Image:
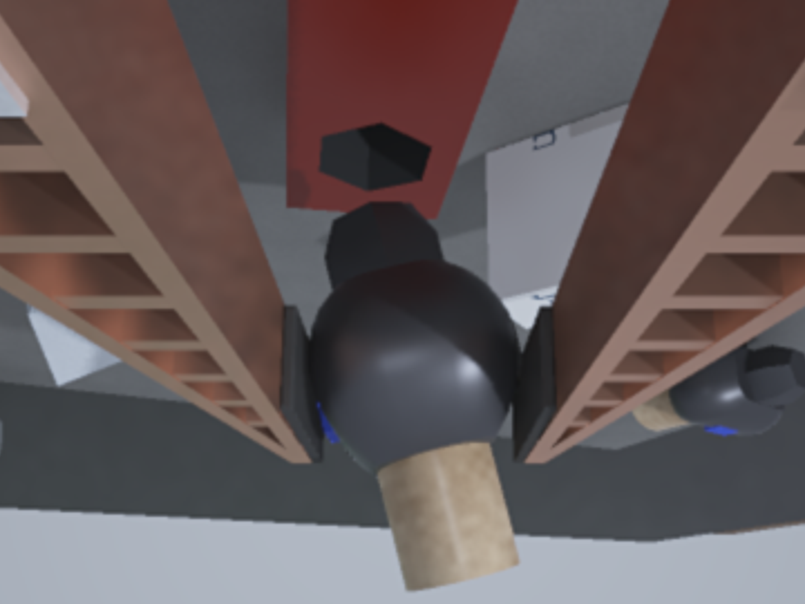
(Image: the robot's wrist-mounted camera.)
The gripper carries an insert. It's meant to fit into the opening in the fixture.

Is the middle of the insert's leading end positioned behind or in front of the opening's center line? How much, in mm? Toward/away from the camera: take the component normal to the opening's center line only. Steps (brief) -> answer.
Tip at (372, 220), opening at (374, 159)
Gap along the axis ≈ 16.7 mm
Pushed straight in, it lands at (373, 126)
Its miss has a component of 33.4 px toward the viewer
Scale that way ≈ 3.49 px/mm
Offset = 33.4 / 3.49 = 9.6 mm
Answer: in front, 9.6 mm
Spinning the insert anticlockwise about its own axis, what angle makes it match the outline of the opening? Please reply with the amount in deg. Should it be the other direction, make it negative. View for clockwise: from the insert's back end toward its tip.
-9
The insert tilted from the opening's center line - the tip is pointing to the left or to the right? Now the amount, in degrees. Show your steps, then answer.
Tip at (372, 220)
50 mm back along its center line: (451, 530)
If it were straight, that would be at (368, 538)
The difference has a component of 84.4 px to the right
At about 6.82 px/mm, that's 84.4 / 6.82 = 12.4 mm
Its back end leans asin(12.4 / 50) = 14° that way, so its tip points to the left
Answer: left, 14°
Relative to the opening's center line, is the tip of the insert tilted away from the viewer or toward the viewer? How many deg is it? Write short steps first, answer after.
If it were straight, the insert would be seen about 62° from end-on
It's seen about 67° from end-on
Its back end leans 67 - 62 = 5° away from the viewer, so its tip points toward the viewer
Answer: toward, 5°
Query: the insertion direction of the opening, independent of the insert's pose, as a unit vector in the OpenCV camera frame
[0.00, -0.97, 0.23]
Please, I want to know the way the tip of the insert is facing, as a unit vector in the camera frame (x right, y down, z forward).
[-0.24, -0.96, 0.12]
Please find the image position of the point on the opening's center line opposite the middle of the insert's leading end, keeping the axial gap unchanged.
(372, 248)
